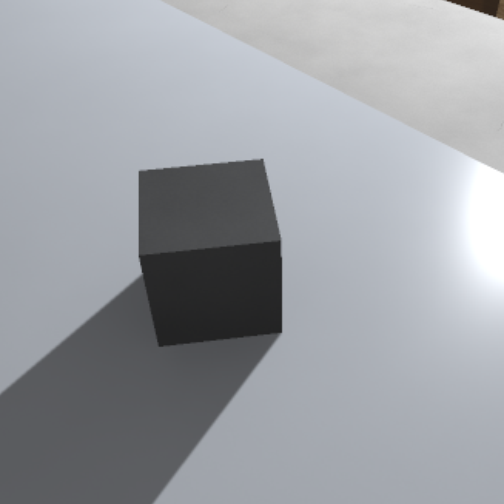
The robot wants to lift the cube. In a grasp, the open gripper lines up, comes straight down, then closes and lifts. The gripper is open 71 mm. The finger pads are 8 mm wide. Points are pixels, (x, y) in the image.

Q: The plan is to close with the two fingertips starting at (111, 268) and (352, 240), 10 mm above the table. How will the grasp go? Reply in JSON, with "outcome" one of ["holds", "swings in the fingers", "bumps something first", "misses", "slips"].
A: {"outcome": "holds"}
